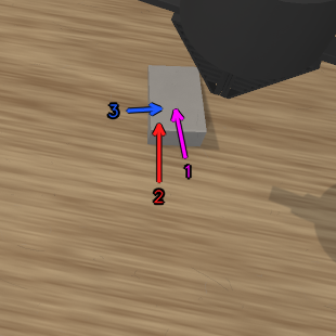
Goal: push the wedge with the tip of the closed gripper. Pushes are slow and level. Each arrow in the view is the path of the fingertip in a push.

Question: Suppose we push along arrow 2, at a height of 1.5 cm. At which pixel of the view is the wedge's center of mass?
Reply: (175, 111)

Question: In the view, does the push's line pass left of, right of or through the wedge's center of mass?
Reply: Left of it

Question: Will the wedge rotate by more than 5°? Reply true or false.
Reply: true
